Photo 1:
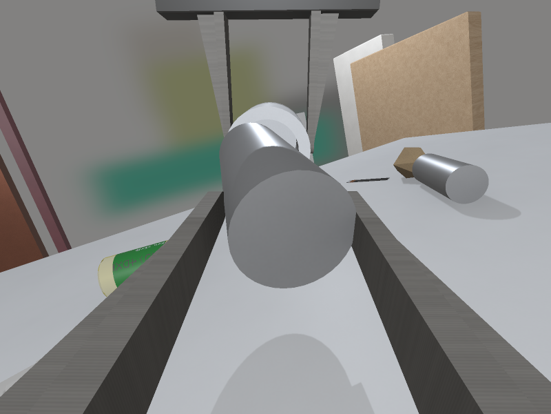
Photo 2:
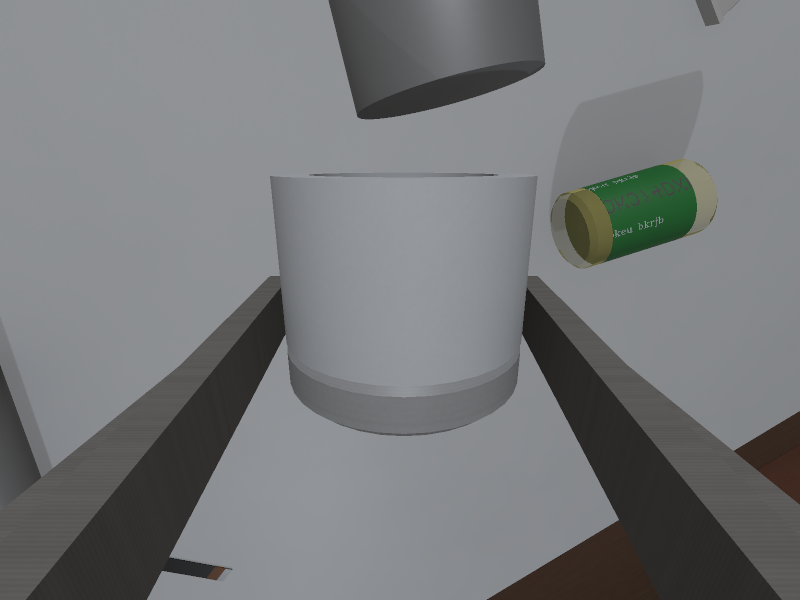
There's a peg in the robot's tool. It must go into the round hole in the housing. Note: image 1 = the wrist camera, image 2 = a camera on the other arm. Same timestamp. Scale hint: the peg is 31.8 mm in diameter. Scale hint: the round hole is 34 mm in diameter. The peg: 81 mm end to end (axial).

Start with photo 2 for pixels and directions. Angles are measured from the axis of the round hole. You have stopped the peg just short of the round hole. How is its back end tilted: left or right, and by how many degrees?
Left, 13°
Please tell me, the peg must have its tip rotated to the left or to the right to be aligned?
To the left.
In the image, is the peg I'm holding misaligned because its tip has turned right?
Yes
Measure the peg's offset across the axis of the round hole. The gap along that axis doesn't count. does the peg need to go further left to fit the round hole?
yes
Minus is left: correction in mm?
-7.5 mm
